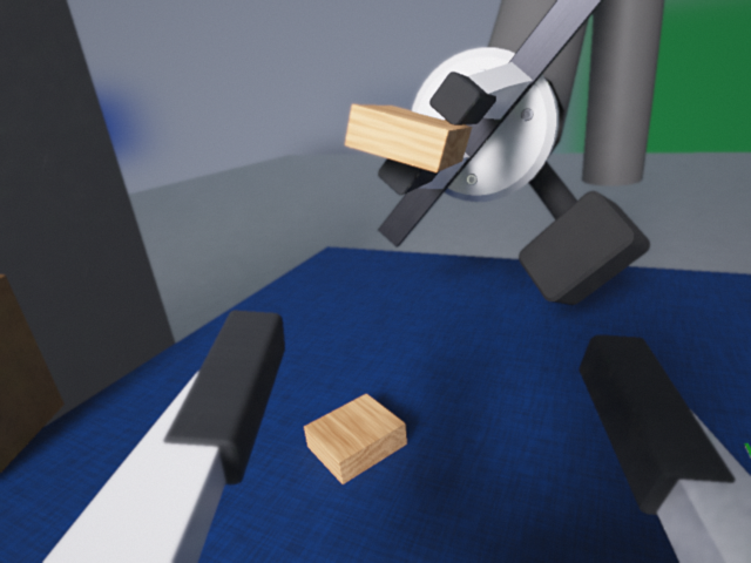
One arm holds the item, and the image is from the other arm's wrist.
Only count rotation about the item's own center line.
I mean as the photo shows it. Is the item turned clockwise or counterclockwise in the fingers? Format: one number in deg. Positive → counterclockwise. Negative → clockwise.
24
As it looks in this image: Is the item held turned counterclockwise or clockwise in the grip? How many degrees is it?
24° counterclockwise
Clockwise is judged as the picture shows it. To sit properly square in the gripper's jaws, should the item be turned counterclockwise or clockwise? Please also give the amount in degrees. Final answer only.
24° clockwise
